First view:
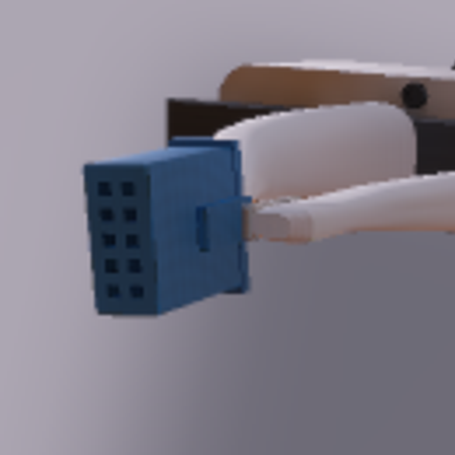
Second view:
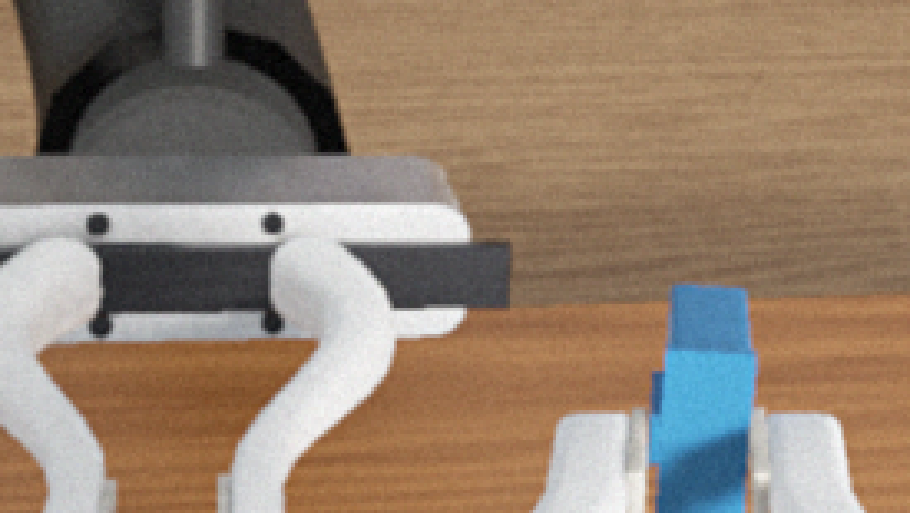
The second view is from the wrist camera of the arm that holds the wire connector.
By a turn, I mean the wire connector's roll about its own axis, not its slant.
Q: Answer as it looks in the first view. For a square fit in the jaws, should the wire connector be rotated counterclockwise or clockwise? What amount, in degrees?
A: 4° clockwise
